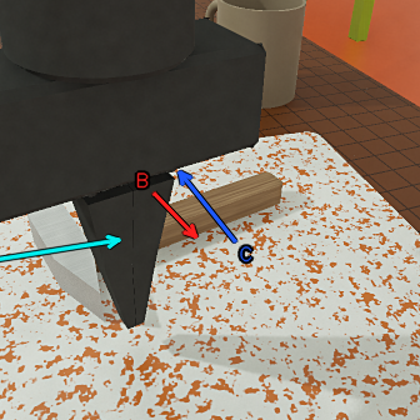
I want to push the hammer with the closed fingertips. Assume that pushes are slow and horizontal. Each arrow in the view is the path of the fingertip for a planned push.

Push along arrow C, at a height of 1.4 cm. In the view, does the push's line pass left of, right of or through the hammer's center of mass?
Right of it

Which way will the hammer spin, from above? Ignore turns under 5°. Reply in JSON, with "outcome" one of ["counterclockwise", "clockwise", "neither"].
{"outcome": "counterclockwise"}
